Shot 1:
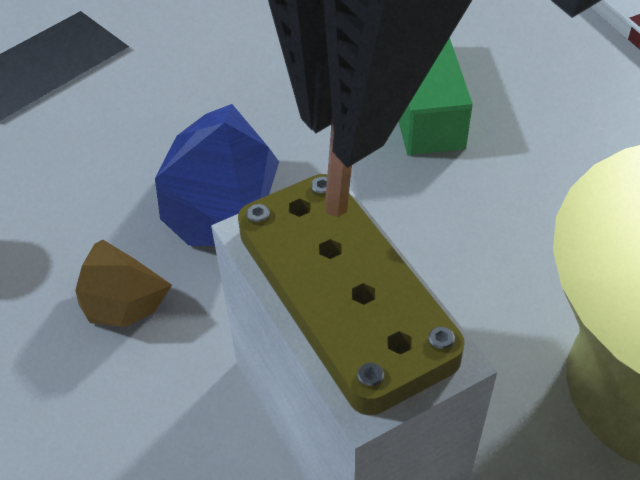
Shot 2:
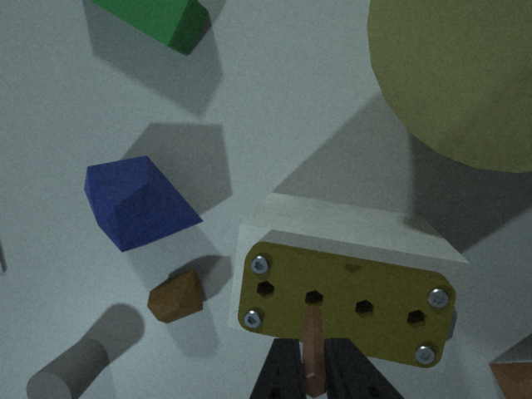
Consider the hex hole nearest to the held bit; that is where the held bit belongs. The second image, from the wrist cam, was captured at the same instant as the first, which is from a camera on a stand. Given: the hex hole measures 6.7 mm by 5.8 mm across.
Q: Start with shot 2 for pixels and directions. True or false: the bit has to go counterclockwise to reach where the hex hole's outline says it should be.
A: False.
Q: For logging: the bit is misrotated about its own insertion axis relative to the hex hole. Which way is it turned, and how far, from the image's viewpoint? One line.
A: counterclockwise 8 degrees
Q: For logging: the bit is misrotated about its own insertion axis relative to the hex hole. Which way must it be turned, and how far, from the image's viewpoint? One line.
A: clockwise 8 degrees
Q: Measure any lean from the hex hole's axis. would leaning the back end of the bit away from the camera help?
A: yes
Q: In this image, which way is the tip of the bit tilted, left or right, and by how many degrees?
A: Left, 3 degrees
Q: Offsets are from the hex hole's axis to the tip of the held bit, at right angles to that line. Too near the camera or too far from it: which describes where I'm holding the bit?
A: Too near the camera.
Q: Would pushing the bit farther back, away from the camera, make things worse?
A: No
